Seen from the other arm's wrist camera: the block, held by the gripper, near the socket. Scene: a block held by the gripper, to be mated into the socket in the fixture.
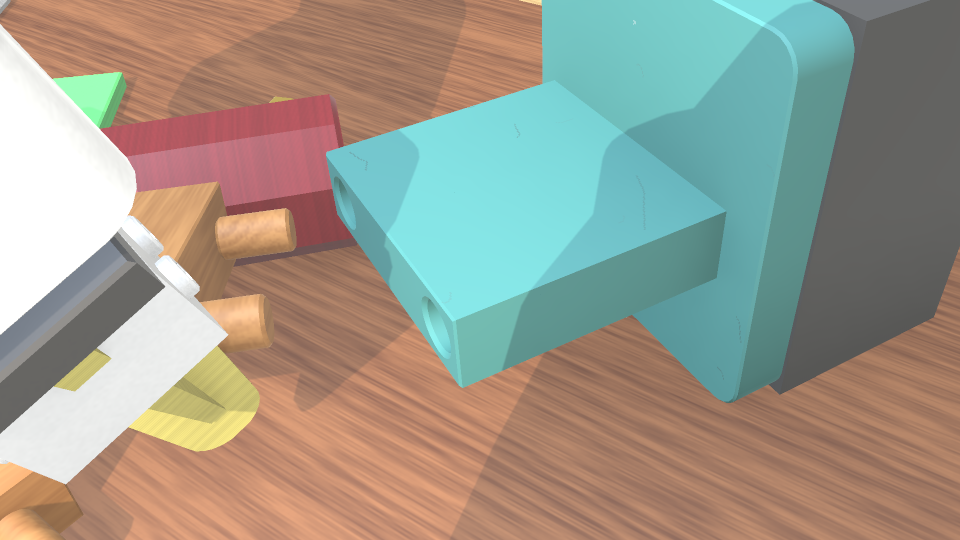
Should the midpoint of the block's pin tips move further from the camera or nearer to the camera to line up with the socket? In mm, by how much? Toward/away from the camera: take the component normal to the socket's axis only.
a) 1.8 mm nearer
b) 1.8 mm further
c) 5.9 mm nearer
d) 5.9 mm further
c
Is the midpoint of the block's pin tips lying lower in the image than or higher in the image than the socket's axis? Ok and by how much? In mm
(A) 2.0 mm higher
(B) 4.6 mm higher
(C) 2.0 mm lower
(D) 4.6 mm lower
B
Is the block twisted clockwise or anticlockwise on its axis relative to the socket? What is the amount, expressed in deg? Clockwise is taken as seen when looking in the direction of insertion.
anticlockwise, 17°
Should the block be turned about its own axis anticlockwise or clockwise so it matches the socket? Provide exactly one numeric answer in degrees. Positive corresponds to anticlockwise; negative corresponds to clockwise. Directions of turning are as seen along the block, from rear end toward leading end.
-17
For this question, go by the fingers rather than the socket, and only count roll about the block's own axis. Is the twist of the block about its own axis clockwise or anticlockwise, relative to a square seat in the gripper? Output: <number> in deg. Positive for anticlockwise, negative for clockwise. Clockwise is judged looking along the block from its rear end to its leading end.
+29
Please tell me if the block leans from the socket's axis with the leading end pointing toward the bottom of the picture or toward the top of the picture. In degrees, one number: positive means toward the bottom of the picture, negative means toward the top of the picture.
+12
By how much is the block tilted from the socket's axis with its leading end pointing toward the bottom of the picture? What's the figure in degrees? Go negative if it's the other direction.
+12
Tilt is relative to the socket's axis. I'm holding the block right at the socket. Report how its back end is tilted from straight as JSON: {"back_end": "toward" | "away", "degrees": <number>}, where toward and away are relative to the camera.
{"back_end": "away", "degrees": 17}
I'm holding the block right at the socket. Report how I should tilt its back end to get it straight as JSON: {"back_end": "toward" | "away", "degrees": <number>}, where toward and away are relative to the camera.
{"back_end": "toward", "degrees": 17}
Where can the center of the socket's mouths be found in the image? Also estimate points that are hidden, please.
(386, 260)
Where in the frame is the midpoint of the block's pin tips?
(282, 269)
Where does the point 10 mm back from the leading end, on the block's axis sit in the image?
(223, 277)
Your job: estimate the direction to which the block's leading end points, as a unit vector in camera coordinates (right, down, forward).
[0.99, -0.14, 0.05]
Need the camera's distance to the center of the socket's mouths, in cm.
15.5 cm
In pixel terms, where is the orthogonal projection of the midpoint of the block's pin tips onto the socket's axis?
(296, 293)
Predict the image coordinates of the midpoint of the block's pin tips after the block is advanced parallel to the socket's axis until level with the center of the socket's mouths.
(369, 238)
